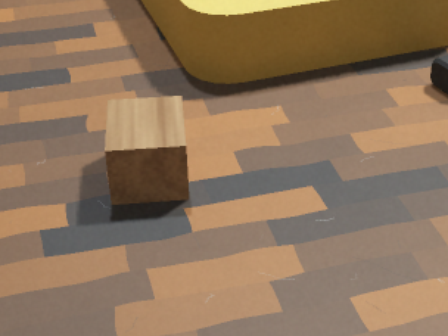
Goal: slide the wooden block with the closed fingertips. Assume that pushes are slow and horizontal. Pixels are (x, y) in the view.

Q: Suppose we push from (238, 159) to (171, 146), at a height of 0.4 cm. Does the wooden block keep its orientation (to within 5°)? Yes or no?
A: No
